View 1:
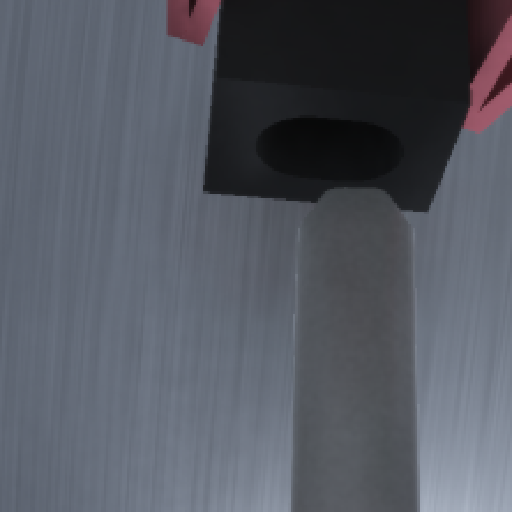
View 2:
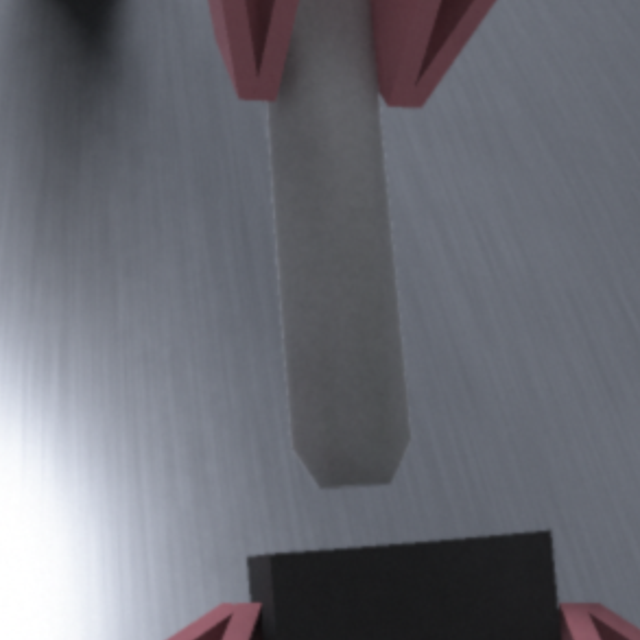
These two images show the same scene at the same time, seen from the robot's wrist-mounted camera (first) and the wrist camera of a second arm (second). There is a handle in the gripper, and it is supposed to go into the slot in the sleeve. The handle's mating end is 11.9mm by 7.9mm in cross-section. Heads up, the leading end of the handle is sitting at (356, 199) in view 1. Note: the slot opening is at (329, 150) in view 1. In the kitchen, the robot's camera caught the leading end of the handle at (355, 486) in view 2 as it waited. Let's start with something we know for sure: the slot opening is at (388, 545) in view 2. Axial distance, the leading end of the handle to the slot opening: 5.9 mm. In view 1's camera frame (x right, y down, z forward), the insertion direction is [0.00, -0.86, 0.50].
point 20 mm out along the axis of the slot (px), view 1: (325, 321)
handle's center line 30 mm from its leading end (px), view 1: (355, 477)
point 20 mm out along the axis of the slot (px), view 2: (371, 341)
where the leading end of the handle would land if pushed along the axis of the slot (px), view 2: (360, 547)
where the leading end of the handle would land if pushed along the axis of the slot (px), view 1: (356, 151)

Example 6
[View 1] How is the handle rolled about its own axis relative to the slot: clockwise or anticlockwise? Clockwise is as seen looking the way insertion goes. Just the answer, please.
anticlockwise

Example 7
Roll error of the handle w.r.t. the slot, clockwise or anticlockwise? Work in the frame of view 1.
anticlockwise

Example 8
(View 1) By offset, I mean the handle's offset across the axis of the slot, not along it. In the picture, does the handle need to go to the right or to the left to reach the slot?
It needs to go to the left.

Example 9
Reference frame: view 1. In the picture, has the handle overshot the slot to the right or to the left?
It has overshot to the right.

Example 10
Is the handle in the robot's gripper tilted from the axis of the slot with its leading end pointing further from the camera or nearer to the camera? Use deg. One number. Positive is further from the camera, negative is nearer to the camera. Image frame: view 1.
0
